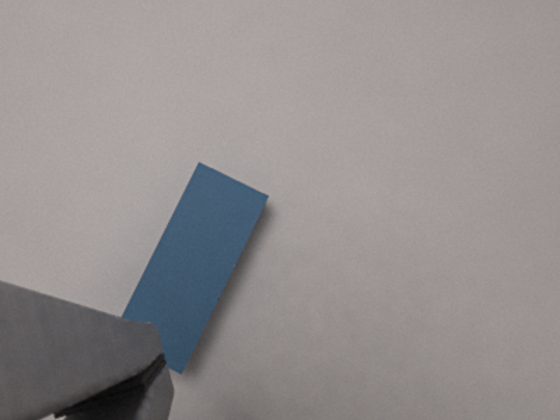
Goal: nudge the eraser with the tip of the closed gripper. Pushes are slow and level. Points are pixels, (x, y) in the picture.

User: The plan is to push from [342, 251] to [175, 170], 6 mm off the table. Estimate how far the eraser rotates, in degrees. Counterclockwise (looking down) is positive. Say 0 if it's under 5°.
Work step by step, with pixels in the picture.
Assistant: In the picture, it goes mostly left.
The center of mass is at [191, 266].
The push's line passes above the center of mass.
Pushing left, above the center of mass, turns it counterclockwise.
Answer: 51
